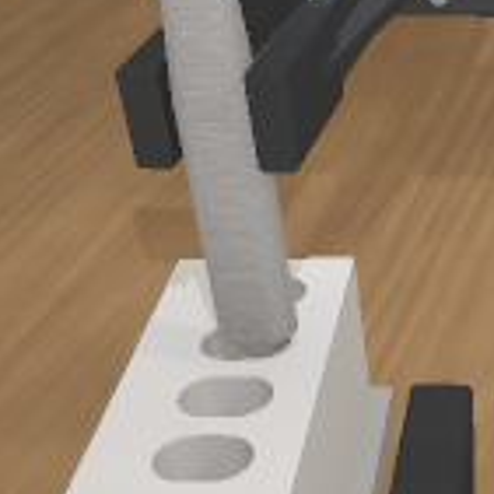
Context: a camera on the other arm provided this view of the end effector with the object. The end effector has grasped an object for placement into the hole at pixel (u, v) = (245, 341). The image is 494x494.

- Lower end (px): [261, 343]
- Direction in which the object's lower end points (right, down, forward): [0.04, 0.78, 0.62]
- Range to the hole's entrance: 27.9 cm
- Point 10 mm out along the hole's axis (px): [238, 301]
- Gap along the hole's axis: 2.9 mm
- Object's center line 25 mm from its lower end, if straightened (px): [242, 238]
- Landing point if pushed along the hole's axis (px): [263, 355]
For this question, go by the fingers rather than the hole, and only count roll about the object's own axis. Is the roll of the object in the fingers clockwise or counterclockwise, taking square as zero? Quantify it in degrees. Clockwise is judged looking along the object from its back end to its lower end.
0°
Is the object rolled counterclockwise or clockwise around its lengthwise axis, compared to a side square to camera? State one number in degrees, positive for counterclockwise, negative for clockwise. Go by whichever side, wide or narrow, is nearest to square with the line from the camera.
-22
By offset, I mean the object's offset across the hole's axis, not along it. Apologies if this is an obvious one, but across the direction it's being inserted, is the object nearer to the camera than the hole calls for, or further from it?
nearer
